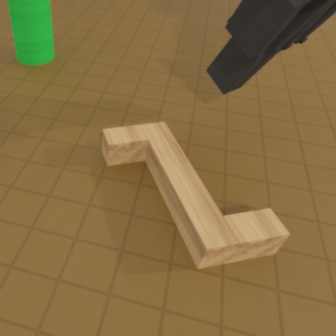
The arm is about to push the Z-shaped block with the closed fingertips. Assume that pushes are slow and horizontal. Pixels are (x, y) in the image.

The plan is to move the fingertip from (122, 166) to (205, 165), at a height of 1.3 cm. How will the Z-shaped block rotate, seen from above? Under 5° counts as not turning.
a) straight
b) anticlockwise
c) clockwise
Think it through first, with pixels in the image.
In the image, it goes mostly right.
The center of mass is at (178, 184). Projected to the push's height, it's at (179, 179).
The push's line passes above the center of mass.
Pushing right, above the center of mass, turns it clockwise.
Answer: c
